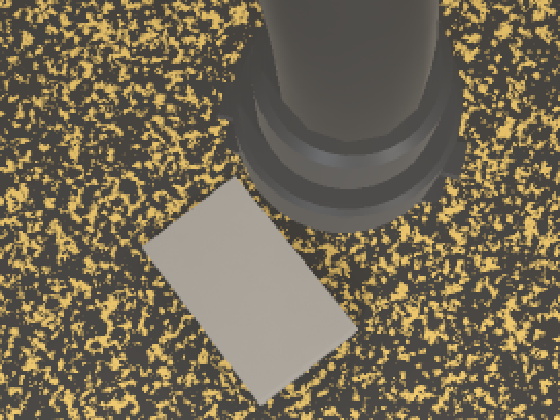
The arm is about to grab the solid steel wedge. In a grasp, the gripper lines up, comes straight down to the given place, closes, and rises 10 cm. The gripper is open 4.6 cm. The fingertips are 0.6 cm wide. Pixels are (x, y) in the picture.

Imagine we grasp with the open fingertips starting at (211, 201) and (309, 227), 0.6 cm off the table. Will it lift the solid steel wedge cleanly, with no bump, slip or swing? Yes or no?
No
